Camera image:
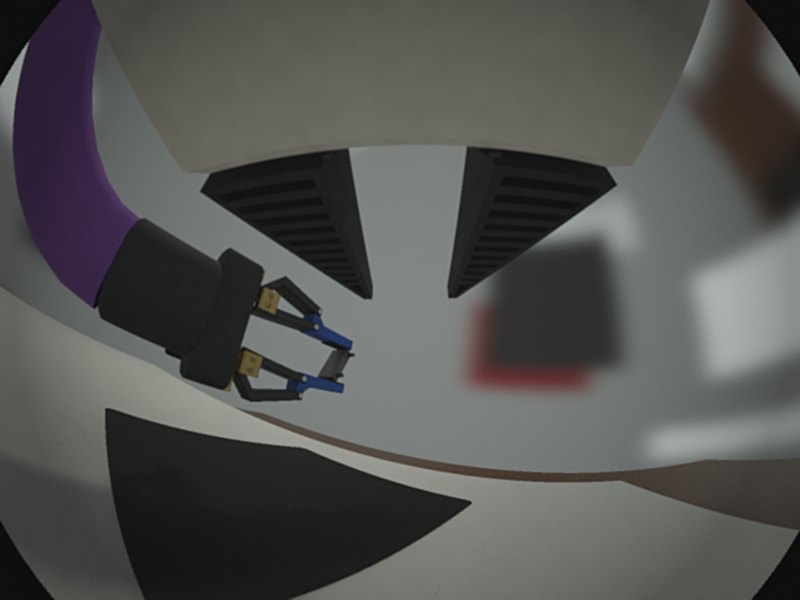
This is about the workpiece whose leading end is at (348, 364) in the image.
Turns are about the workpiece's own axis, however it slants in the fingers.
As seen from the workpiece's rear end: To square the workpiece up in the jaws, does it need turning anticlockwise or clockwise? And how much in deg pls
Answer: clockwise, 25°

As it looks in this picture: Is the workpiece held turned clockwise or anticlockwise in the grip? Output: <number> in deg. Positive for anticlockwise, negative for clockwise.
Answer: -25
